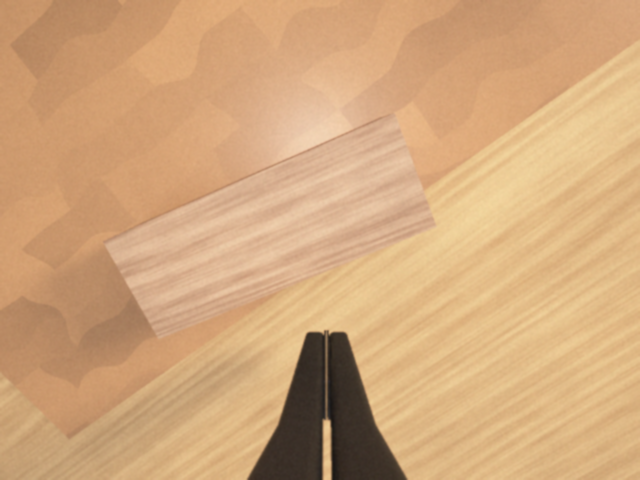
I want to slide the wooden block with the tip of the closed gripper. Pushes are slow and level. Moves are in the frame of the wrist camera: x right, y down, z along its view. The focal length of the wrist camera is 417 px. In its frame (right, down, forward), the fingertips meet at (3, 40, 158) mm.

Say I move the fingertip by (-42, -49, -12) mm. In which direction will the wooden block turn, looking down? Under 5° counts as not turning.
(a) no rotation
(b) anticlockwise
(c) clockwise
c

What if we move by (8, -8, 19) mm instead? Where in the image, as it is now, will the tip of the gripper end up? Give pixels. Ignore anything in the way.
(345, 314)

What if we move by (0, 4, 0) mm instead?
(326, 356)
